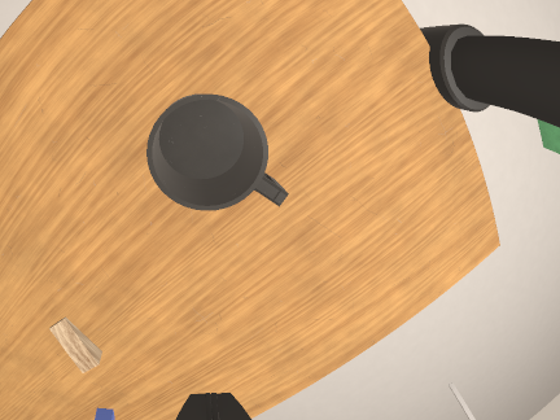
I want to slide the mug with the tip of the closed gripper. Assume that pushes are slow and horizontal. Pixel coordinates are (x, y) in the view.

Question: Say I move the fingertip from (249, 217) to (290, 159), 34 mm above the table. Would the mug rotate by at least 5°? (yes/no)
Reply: yes
